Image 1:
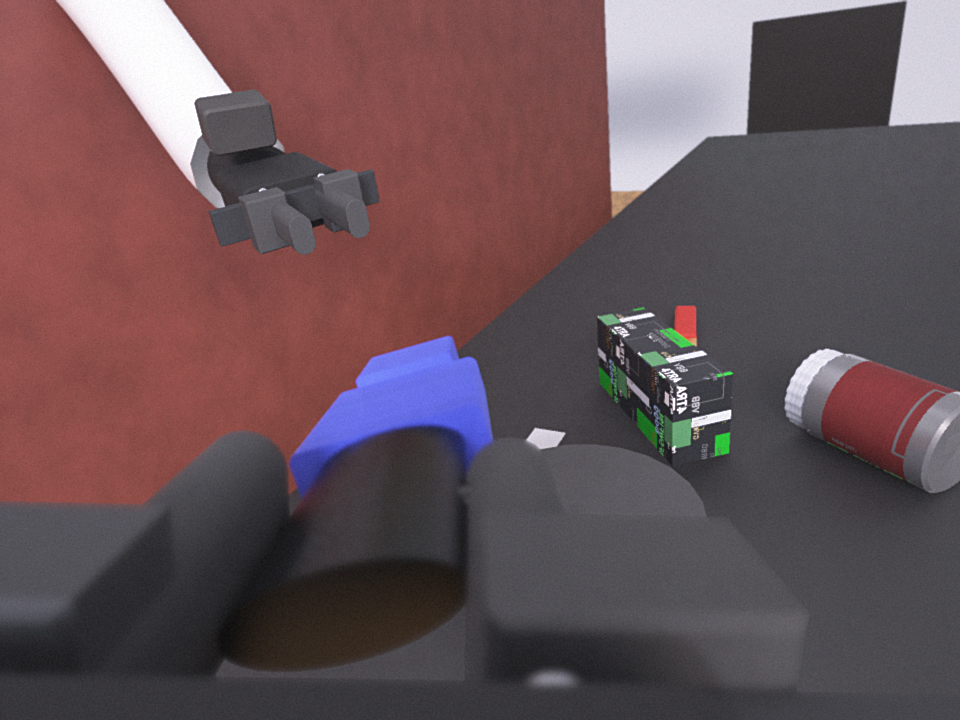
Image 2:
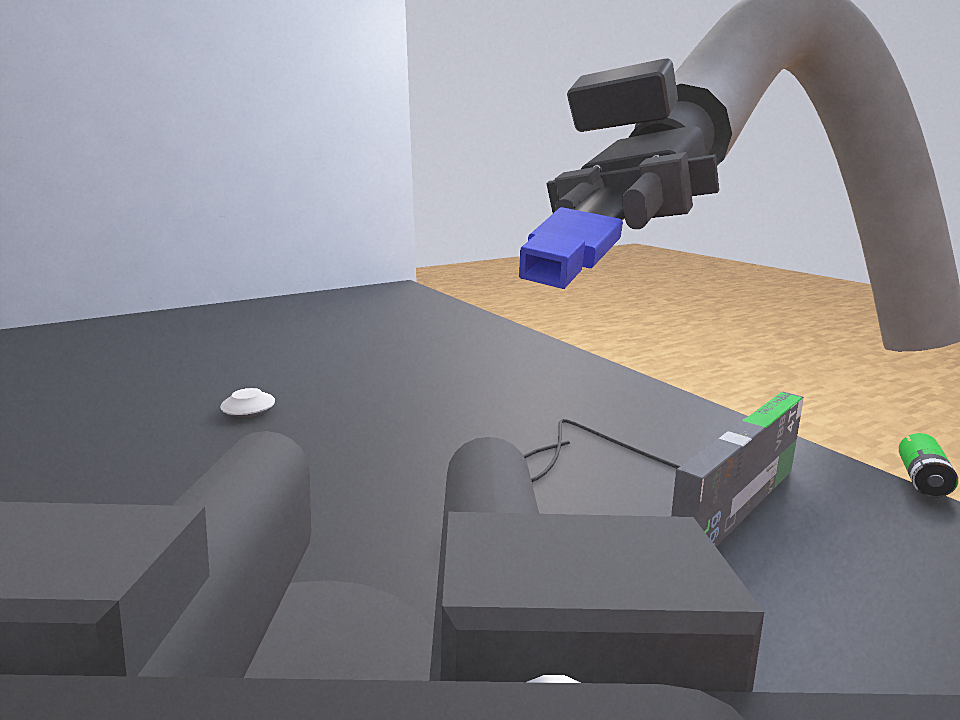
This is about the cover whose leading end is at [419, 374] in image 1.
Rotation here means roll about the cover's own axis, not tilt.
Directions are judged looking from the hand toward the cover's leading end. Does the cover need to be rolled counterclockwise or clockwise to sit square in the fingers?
clockwise
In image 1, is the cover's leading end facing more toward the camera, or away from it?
away
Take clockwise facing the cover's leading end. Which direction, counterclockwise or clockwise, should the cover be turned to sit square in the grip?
counterclockwise
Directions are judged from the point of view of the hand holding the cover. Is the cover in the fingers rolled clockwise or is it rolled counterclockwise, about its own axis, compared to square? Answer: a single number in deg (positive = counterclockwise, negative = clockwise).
+18
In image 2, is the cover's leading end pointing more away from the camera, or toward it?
toward
